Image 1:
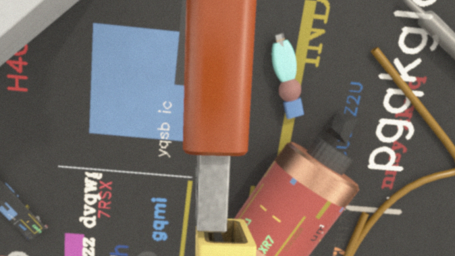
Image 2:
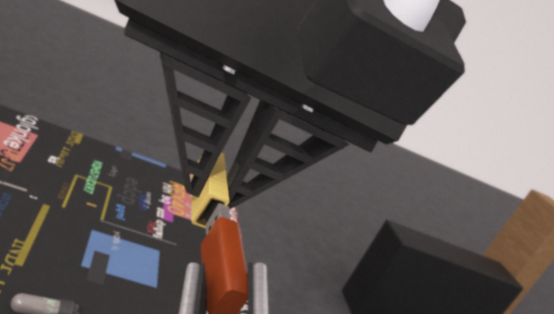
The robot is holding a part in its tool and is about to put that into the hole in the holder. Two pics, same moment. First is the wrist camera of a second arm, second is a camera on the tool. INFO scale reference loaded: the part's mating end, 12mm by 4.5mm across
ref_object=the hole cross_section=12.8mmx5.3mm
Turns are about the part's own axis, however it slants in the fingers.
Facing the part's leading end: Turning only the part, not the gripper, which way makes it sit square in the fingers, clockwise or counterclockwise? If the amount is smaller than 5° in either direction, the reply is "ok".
clockwise
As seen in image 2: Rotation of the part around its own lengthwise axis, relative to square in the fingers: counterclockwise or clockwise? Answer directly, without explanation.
clockwise
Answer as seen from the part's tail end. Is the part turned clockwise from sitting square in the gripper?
yes
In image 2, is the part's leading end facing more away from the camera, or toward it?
away
